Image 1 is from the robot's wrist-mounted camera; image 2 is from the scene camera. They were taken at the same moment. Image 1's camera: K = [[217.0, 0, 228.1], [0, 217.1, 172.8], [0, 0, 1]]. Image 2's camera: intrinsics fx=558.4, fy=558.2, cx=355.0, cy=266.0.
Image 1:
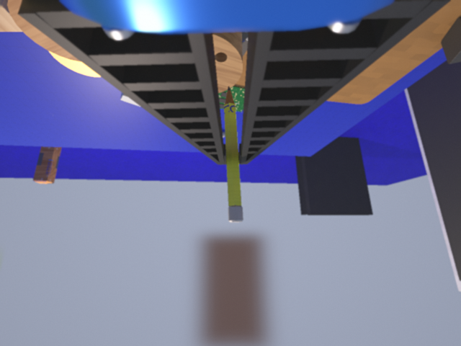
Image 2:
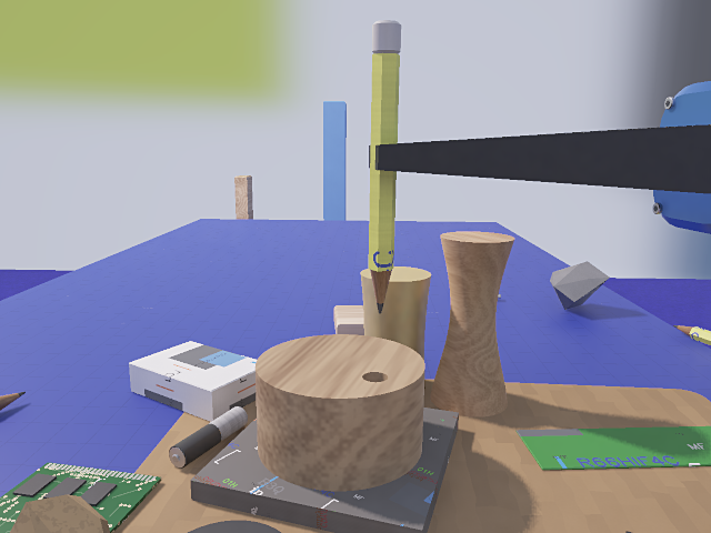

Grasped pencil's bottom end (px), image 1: (228, 86)
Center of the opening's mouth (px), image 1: (221, 57)
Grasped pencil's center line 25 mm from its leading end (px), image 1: (230, 114)
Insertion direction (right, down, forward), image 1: [-0.01, -0.96, 0.27]
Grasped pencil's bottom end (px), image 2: (379, 313)
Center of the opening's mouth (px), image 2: (375, 376)
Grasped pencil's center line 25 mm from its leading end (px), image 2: (381, 250)
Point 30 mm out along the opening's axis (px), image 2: (376, 306)
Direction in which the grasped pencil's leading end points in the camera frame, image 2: [-0.01, 0.97, 0.24]
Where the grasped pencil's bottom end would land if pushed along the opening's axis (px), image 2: (378, 383)
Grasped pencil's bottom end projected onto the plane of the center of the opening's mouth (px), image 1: (228, 56)
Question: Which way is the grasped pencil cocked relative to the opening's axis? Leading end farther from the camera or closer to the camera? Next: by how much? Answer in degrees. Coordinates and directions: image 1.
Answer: 0°
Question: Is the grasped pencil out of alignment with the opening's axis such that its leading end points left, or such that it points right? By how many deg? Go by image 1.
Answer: 2° left
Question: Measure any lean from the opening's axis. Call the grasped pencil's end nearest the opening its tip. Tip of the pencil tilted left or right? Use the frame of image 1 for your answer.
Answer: Left
